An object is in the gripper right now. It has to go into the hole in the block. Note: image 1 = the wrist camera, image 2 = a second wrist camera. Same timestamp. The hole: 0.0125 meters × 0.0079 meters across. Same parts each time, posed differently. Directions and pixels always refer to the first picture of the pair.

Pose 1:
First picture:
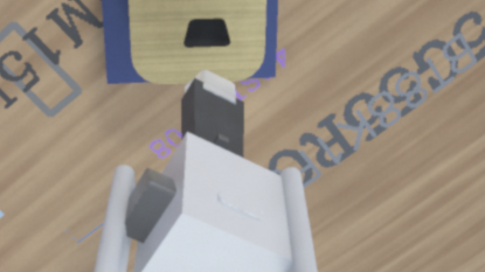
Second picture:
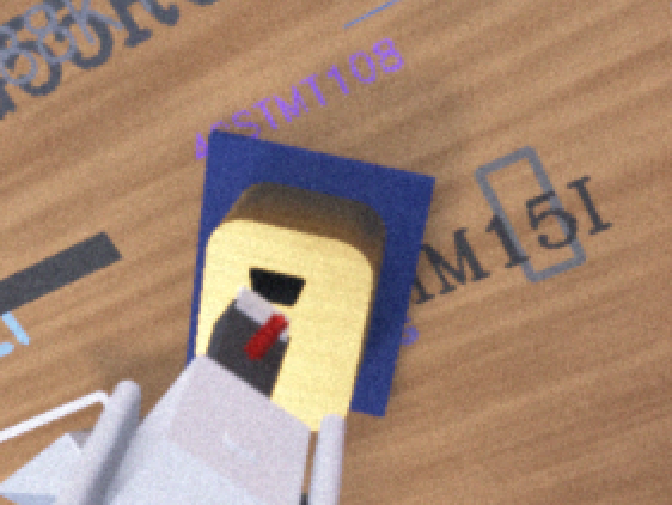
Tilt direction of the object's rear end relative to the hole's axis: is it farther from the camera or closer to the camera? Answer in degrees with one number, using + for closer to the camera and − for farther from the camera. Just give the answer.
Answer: -3
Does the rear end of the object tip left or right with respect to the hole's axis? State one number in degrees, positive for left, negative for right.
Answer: +8
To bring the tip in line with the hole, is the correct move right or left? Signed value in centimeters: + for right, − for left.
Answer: +0.3
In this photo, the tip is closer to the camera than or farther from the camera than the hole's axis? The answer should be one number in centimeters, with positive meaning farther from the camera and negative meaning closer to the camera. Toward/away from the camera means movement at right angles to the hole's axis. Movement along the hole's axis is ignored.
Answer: +0.6

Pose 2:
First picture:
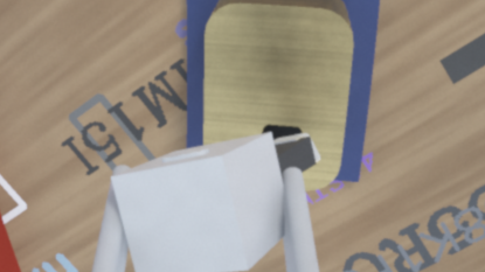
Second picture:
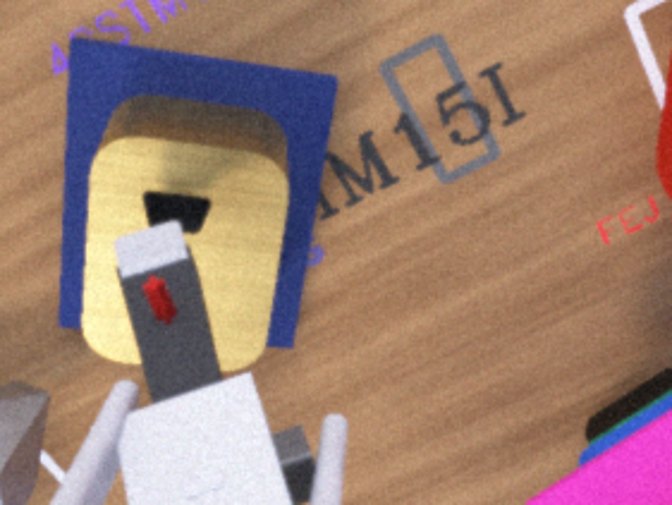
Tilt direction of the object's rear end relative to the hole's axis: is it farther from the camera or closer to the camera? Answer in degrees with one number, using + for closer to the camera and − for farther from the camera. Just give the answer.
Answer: +14
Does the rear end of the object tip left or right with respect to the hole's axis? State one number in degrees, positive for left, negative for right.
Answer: +16
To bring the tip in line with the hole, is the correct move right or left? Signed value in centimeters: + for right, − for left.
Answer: -0.3
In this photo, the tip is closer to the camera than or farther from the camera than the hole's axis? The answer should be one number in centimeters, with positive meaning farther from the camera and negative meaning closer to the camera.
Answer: -0.2

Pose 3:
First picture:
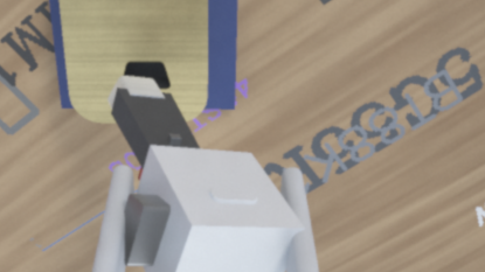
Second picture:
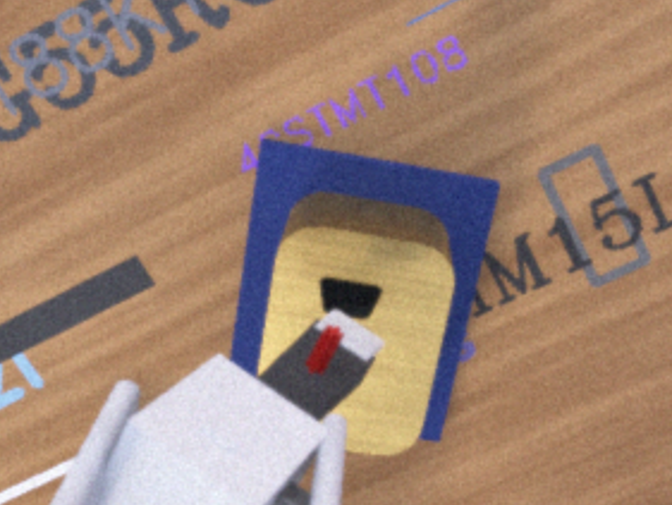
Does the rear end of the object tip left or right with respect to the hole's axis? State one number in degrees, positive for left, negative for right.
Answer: -20
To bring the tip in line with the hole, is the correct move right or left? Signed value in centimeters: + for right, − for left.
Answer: +0.2
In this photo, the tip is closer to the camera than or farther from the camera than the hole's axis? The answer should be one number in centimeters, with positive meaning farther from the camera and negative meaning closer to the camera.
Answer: -0.2
